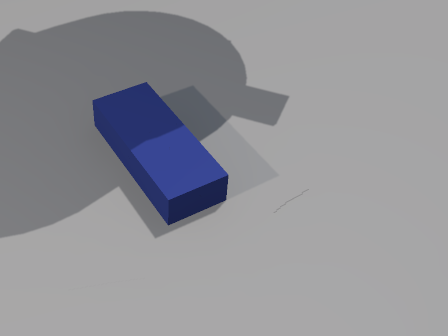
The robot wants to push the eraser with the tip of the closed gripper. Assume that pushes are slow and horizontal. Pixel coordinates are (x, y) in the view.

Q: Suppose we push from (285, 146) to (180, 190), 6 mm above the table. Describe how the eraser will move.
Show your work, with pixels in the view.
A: In the view, it goes mostly left.
The center of mass is at (156, 148).
The push's line passes below the center of mass.
Pushing left, below the center of mass, turns it clockwise.
Answer: It slides, and turns clockwise by about 35° (seen from above).
